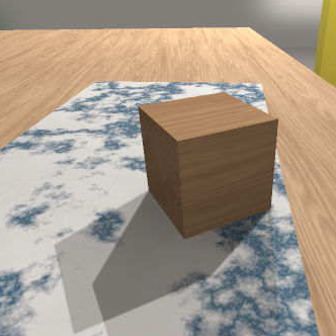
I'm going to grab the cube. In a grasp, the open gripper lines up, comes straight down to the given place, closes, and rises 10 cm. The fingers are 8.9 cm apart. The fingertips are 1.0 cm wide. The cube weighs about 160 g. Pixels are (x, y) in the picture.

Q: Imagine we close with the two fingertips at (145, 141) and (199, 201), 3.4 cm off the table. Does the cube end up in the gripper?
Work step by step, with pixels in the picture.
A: Way in: clear.
The fingers overlap it by 3.1 cm from their tips.
Width at the pads: 6.3 cm
Once gripped, the pads press on it head-on.
Weight: about 160 g
Center of mass: (206, 158), 2.6 cm horizontally from the middle of where it's gripped
The pads can hold that.
Answer: Yes.
